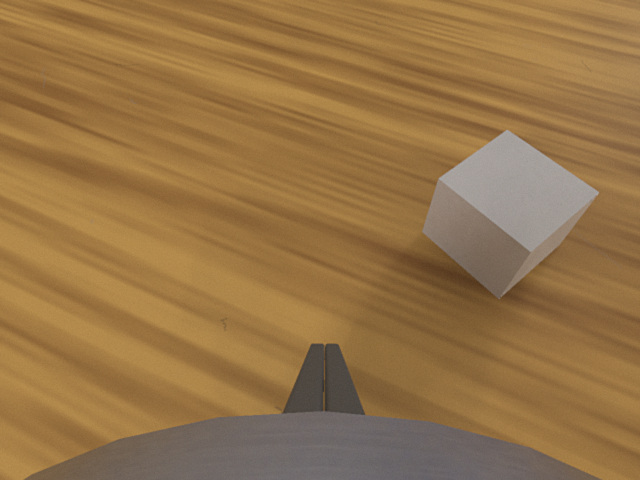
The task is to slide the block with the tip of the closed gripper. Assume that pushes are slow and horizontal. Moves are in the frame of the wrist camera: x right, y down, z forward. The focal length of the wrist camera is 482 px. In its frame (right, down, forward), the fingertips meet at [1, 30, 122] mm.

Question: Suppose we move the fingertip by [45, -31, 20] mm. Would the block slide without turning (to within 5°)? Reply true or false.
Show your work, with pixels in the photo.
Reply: The push goes from [324, 359] to [475, 239].
In the photo, it goes mostly right.
The center of mass is at [503, 213]. Projected to the push's height, it's at [500, 218].
The push's line passes through the center of mass.
Pushing right, through the center of mass, slides it with almost no turn.
Answer: true
